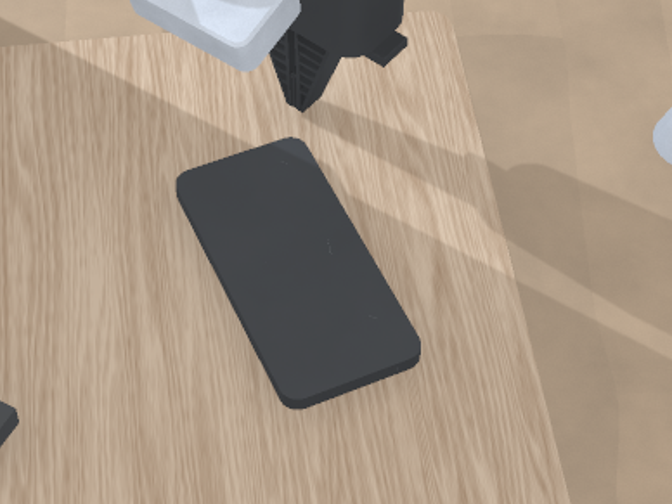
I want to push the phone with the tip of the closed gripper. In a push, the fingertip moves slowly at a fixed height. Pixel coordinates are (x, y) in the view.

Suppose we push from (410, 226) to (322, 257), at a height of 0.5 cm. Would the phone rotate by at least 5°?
No.
